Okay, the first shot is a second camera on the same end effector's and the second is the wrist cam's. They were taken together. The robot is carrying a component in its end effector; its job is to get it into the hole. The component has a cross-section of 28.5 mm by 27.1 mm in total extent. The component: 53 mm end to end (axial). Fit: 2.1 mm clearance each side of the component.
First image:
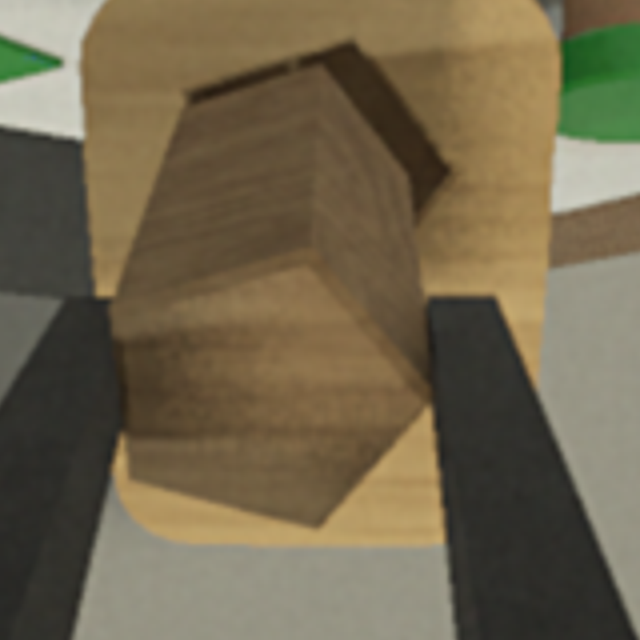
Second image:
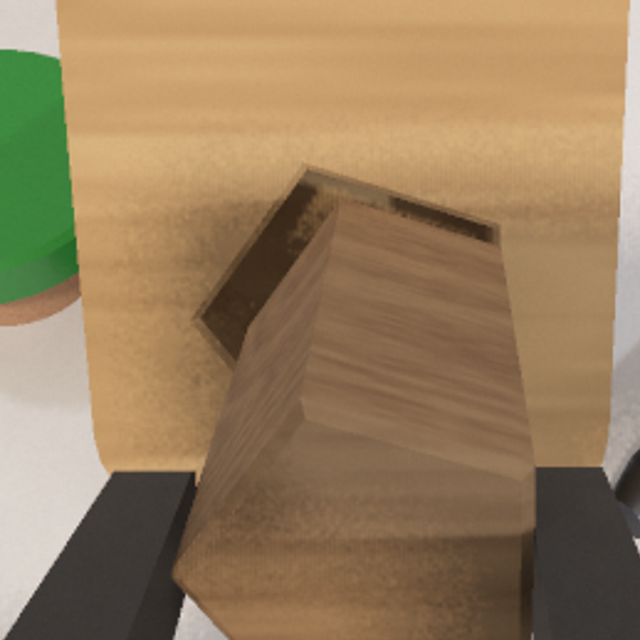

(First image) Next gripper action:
Move the component 3 mm right. Then push it straight in.
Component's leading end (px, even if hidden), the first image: (284, 174)
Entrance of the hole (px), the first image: (308, 174)
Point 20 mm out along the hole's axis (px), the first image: (304, 243)
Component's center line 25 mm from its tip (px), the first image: (274, 263)
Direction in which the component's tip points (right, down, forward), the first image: [-0.01, -0.35, 0.94]
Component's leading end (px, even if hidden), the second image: (388, 322)
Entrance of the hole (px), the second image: (360, 320)
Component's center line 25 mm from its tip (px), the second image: (381, 420)
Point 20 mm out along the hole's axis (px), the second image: (352, 394)
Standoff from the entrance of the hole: 0 mm
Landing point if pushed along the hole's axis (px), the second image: (388, 321)
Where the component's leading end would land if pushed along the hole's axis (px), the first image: (284, 173)
